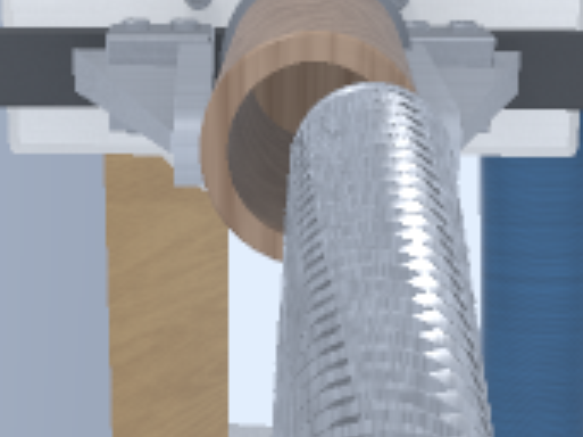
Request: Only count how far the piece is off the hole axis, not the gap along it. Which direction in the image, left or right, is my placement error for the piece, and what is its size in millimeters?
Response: Right, 6.9 mm
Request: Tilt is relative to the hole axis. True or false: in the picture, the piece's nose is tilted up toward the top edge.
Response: True
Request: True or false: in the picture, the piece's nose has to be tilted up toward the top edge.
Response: False
